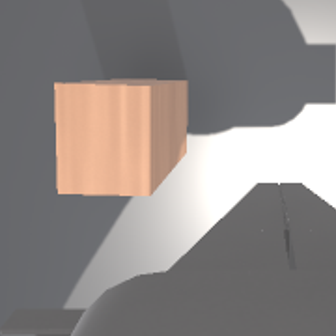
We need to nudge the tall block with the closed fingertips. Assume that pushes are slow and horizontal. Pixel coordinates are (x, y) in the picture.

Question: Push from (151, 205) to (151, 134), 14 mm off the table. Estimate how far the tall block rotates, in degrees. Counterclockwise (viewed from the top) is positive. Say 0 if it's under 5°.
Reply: 0
